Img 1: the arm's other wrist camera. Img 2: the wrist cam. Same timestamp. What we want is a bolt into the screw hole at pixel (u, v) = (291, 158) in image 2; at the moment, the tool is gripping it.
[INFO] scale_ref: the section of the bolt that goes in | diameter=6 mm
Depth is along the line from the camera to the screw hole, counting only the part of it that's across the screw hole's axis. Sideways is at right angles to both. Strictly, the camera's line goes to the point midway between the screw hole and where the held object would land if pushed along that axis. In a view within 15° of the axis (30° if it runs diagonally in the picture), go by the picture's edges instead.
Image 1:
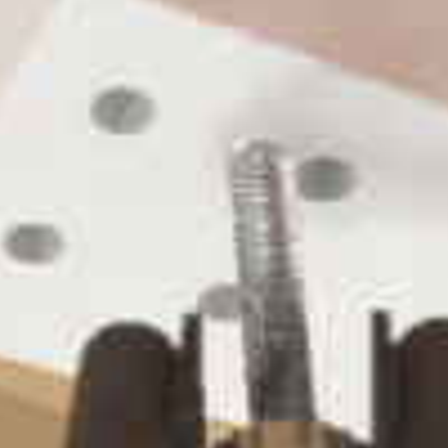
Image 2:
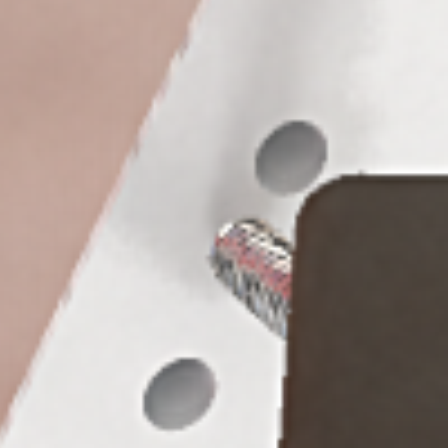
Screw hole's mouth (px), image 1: [325, 180]
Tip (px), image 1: [260, 158]
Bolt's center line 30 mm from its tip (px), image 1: [283, 425]
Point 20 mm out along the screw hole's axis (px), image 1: [330, 351]
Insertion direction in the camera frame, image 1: [-0.01, -0.81, 0.58]
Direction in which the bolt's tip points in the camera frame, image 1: [-0.07, -0.81, 0.58]
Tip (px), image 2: [242, 250]
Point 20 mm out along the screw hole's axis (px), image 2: [415, 273]
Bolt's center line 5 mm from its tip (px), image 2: [270, 276]
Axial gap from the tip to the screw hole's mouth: 2 mm
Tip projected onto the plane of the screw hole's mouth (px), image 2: [233, 241]
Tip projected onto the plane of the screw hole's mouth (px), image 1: [259, 144]
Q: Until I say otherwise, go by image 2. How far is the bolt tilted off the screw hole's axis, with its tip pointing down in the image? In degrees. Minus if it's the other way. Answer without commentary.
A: +2
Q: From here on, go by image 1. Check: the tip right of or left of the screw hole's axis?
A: Left
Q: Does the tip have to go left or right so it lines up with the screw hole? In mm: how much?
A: Right, 6 mm
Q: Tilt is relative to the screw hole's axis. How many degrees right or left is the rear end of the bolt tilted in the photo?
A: 3° right.
